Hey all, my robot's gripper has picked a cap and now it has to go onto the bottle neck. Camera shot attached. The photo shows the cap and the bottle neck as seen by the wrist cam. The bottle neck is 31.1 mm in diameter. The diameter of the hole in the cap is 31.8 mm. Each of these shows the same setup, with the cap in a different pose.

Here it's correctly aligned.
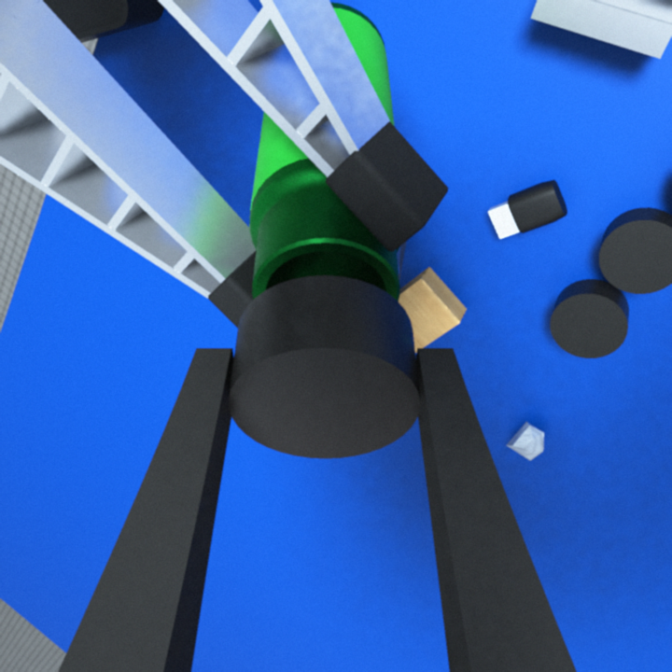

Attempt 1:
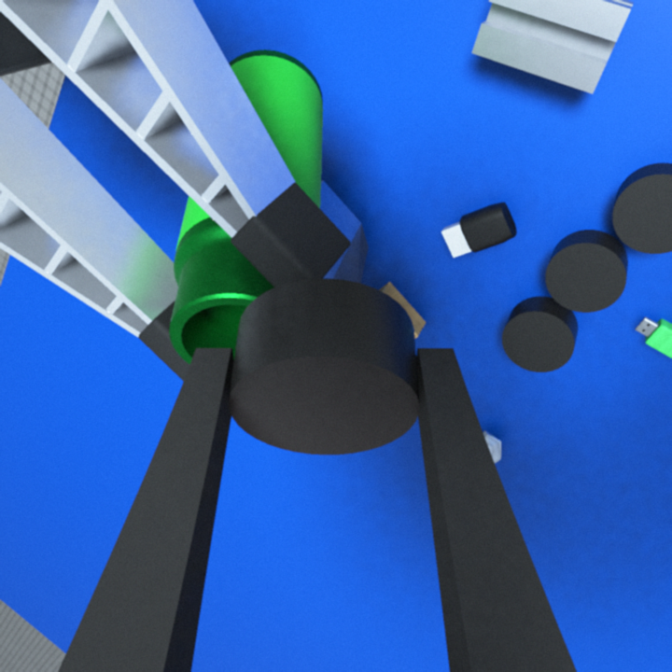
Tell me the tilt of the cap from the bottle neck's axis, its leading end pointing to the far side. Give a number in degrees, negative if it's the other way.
-3
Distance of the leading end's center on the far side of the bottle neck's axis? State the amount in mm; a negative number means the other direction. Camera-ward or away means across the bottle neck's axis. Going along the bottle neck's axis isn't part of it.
-18.9
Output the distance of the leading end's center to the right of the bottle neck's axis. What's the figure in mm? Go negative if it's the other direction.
18.7
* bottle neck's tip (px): (237, 342)
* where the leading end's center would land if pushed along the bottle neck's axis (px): (327, 292)
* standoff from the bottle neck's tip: 12.2 mm
